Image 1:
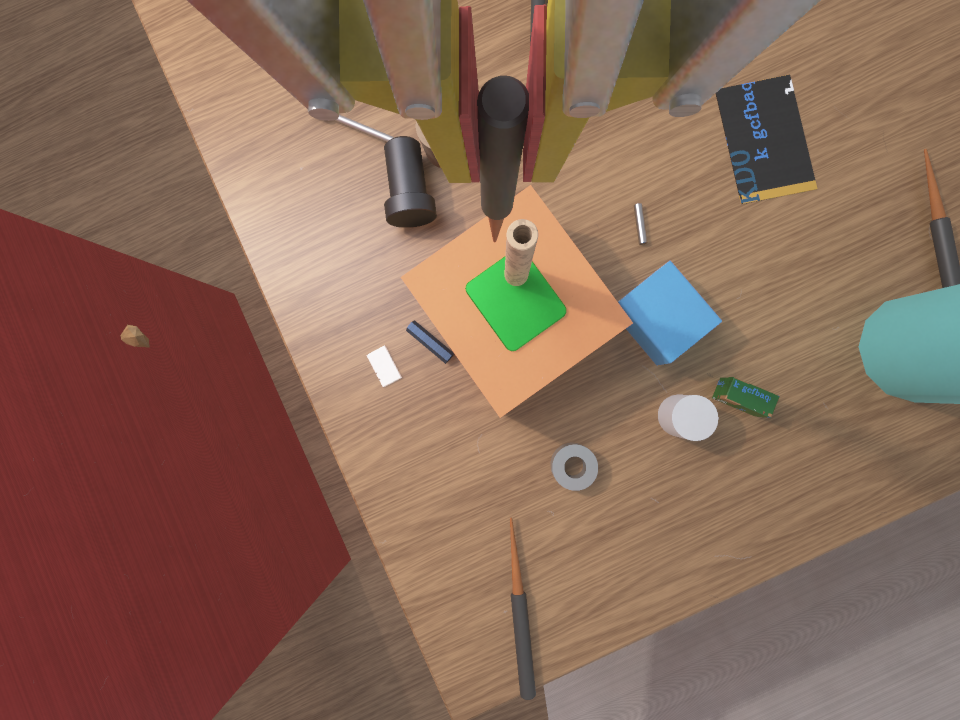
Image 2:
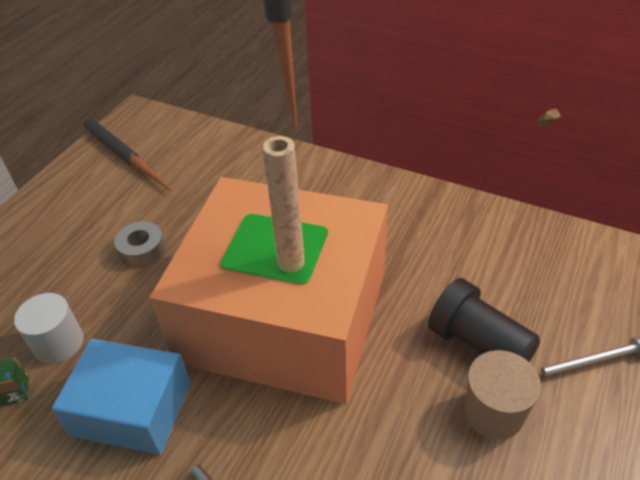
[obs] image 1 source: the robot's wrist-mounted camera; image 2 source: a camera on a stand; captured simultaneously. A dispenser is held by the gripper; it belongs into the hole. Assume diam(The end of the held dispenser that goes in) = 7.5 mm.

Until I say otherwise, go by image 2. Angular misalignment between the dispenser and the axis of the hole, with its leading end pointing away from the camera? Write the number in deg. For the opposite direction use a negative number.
-2
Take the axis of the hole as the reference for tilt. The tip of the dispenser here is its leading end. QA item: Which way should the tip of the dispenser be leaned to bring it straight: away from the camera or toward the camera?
The tip should be leaned 2° away from the camera.
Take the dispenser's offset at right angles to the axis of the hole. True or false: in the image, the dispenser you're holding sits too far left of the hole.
False
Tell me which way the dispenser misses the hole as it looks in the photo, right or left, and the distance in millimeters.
Right, 8 millimeters
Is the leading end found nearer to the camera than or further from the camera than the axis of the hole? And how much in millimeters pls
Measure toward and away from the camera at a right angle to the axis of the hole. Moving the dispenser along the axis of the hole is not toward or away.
further, 10 mm
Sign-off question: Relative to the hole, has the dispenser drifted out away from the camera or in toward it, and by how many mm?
Out away from the camera, 10 mm
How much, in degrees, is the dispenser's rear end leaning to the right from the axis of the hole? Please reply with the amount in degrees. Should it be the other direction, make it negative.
-3
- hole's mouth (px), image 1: x=522, y=234
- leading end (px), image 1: x=494, y=240
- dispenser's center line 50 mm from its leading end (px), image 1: x=497, y=205
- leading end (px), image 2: x=295, y=125
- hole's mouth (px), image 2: x=278, y=145
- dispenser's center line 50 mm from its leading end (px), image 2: x=279, y=18
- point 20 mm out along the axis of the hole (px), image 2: x=274, y=107
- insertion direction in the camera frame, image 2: [0.04, 0.69, 0.72]
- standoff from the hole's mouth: 3 mm
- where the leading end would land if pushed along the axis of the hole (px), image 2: x=295, y=130
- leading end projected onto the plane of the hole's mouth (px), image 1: x=494, y=242
